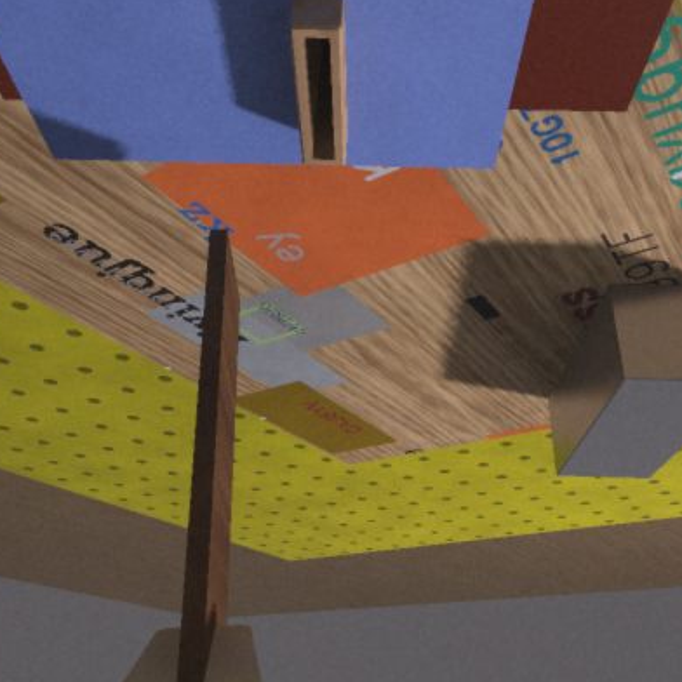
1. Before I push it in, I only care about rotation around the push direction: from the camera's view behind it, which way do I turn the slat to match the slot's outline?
Counterclockwise
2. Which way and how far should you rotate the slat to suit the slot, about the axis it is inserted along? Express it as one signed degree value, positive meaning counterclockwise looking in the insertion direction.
+2.5°
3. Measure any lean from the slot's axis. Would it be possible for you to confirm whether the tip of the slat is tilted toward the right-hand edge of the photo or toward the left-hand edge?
It is tilted toward the left-hand edge.
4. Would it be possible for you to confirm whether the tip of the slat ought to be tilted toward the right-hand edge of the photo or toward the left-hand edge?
It ought to be tilted toward the right-hand edge.
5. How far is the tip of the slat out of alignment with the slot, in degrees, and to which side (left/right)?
4.4 degrees, left
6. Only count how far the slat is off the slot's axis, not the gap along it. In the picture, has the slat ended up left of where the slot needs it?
Yes
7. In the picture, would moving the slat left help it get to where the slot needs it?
No
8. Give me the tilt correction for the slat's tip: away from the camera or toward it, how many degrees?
Toward the camera, 2.6°
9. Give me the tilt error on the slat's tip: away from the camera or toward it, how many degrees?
Away from the camera, 2.6°
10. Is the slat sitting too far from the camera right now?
Yes
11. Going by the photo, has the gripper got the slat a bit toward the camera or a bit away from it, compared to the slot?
A bit away from the camera, 38.7 mm.
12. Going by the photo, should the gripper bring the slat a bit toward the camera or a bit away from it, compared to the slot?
A bit toward the camera, 38.7 mm.
